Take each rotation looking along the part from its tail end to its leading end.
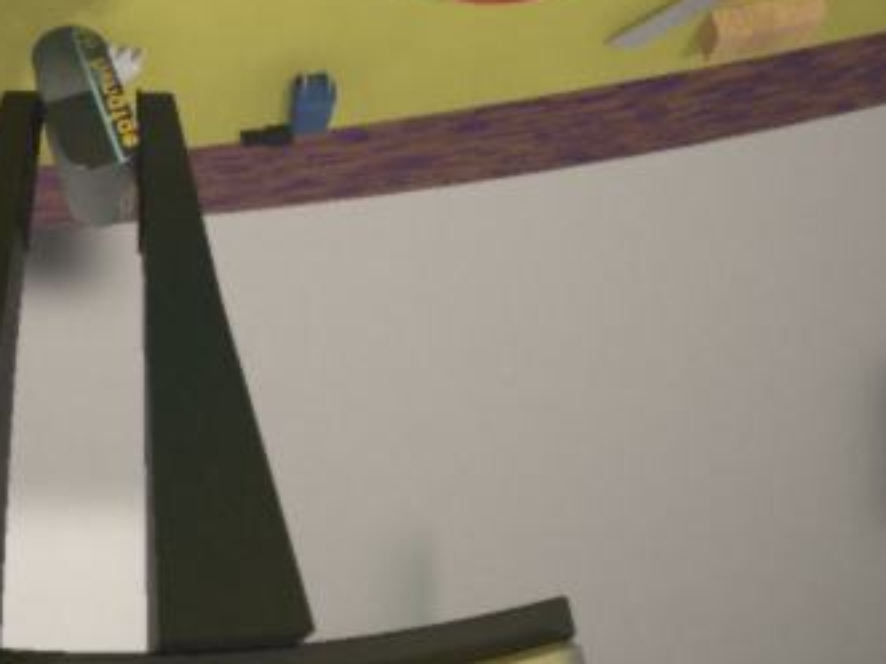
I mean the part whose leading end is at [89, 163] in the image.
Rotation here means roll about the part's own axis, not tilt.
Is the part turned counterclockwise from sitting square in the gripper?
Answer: yes

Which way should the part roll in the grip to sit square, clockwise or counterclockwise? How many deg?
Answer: clockwise, 20°
